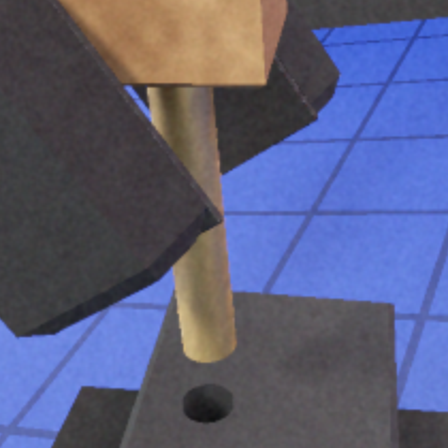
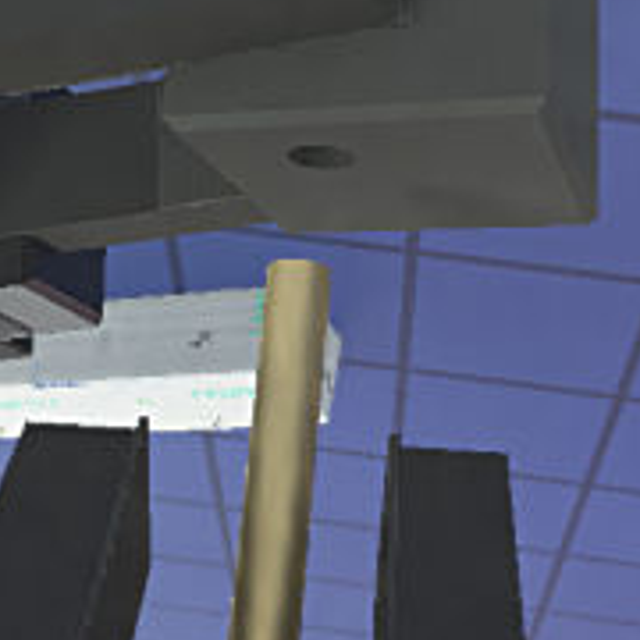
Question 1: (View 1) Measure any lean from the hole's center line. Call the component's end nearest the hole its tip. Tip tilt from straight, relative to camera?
2° toward the camera.
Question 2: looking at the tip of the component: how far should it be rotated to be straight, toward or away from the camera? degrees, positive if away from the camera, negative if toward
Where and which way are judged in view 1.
+2°
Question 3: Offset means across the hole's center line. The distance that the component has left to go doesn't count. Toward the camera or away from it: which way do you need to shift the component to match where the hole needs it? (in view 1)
Away
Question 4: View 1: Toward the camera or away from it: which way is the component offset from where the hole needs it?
Toward
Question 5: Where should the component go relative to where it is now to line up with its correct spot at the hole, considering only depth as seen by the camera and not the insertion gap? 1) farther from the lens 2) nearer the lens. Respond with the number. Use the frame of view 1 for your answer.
1
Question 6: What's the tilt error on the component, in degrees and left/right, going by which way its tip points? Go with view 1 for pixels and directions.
4° right
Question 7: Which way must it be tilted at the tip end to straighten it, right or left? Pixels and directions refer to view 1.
left
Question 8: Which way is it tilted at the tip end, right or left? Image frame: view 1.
right
